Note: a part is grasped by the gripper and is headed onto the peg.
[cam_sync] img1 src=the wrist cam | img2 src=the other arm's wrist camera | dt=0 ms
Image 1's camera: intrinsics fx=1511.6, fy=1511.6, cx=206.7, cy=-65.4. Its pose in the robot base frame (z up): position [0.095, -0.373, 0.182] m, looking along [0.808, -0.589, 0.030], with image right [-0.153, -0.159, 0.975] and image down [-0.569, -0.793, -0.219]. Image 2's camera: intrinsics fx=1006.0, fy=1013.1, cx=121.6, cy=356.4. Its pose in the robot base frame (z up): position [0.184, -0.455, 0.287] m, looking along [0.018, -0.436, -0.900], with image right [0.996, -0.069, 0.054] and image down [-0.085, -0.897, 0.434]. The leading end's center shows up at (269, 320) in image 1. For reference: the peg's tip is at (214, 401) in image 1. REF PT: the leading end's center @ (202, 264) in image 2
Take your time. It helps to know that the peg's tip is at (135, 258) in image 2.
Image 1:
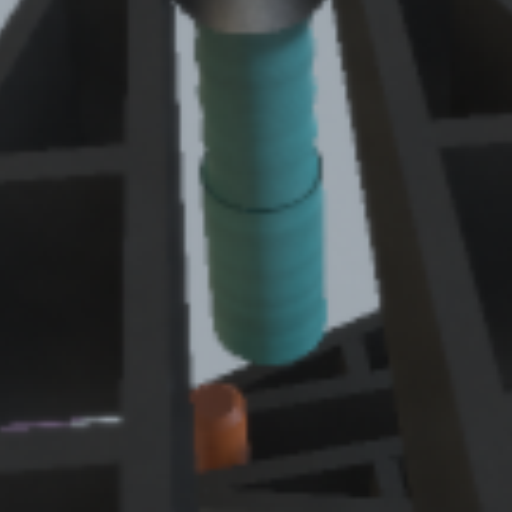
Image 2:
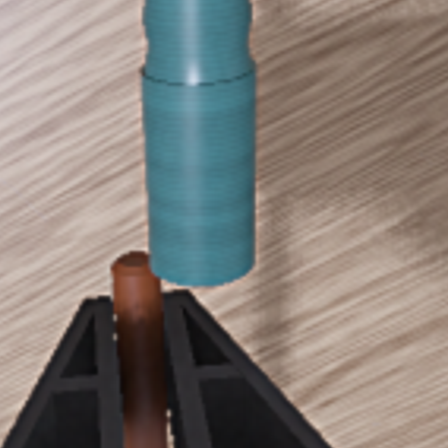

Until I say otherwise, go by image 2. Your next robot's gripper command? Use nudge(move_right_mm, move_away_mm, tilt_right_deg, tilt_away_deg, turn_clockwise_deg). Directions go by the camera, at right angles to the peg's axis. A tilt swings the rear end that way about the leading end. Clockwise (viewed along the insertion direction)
nudge(-7.5, 6.3, 0, 0, 0)
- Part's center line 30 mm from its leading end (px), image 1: (257, 98)
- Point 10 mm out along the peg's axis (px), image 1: (207, 334)
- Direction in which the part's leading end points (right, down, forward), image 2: [0.06, 0.85, 0.52]
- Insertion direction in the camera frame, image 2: [0.06, 0.85, 0.52]
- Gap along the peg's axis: 0.20 cm
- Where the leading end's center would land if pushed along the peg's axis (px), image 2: (202, 281)
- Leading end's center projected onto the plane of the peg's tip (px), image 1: (270, 333)
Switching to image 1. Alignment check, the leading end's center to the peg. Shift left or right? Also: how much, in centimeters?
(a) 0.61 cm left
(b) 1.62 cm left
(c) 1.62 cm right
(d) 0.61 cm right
a
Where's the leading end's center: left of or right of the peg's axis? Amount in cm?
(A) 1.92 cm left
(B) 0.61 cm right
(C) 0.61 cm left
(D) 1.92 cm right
B
